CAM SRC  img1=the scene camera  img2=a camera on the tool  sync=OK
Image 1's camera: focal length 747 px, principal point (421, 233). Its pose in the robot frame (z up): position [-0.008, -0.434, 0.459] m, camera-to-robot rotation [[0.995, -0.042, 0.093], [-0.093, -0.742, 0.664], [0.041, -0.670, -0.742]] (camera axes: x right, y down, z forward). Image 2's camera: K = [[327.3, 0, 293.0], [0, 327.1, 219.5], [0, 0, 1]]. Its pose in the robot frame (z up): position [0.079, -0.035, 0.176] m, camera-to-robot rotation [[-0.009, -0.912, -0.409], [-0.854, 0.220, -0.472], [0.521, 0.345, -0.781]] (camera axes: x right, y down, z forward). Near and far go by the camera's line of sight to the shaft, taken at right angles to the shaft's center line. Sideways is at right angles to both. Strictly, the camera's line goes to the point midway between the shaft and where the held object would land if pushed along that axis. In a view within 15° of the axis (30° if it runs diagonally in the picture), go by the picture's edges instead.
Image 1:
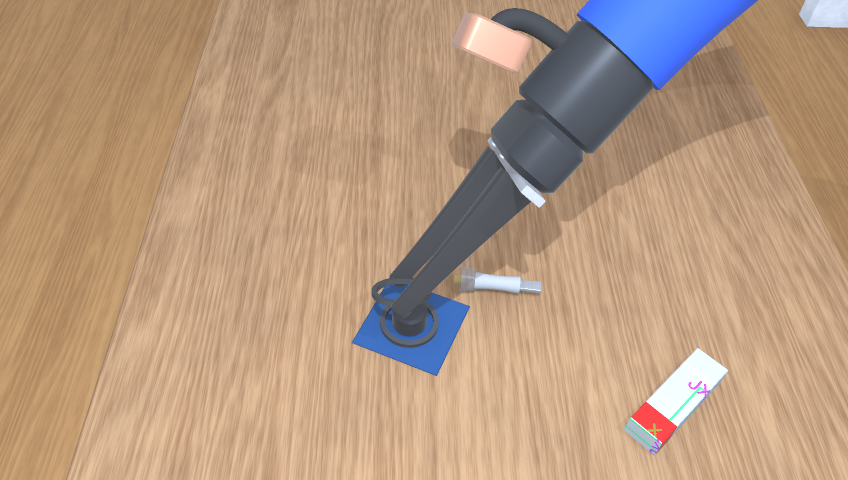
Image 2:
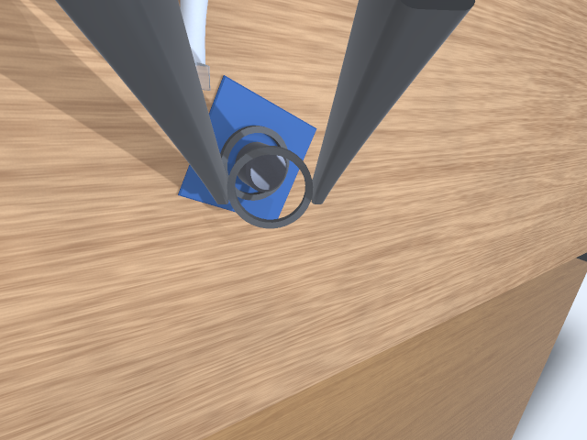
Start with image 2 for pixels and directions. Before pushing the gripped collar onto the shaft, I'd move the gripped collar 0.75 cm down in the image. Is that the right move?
Not yet. That move goes the wrong way. Tilt the gripped collar's tail end 14.8° up in the image and 23.5° away from the camera, pivoting on its leading end. Move the gripped collar 0.75 cm up in the image. Then slide it straight on.
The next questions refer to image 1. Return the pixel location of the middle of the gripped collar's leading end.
(401, 294)
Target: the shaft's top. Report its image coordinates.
(410, 308)
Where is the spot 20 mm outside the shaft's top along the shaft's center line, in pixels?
(410, 291)
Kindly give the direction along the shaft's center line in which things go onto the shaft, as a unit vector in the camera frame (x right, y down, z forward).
[-0.04, 0.67, 0.74]
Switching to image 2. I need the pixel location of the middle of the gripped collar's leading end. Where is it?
(270, 187)
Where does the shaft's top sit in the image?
(268, 170)
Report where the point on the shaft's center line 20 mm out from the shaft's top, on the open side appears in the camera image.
(287, 179)
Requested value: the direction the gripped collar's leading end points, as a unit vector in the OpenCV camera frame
[-0.07, -0.41, 0.91]
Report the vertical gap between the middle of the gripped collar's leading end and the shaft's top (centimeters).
1.08 cm
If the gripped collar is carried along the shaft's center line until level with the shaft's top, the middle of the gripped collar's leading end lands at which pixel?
(261, 182)
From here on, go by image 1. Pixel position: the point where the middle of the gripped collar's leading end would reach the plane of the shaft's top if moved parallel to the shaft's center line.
(401, 303)
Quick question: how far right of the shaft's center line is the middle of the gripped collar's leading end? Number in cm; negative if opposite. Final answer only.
-0.63
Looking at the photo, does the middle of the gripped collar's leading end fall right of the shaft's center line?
No
